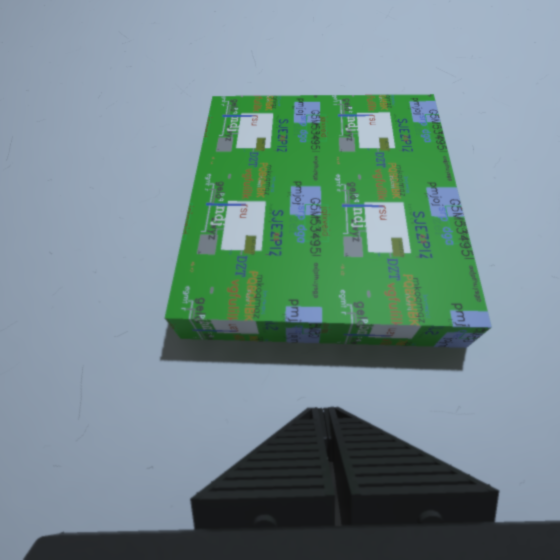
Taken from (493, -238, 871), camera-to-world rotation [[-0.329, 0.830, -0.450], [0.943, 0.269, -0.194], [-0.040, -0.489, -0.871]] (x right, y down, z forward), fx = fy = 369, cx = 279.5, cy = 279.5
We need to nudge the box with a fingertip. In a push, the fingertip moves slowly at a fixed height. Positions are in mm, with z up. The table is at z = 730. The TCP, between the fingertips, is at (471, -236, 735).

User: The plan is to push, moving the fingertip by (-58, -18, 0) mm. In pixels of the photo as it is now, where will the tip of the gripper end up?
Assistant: (320, 269)

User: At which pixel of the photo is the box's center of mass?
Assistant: (320, 203)

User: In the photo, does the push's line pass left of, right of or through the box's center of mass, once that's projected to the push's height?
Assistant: Through it

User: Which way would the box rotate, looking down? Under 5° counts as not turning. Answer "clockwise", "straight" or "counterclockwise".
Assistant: straight

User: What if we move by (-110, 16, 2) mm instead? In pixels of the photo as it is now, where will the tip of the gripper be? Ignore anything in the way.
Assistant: (421, 196)

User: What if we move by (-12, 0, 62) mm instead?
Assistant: (356, 316)

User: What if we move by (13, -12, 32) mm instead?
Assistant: (271, 432)

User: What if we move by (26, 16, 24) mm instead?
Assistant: (361, 528)

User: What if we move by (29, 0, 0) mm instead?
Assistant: (297, 511)
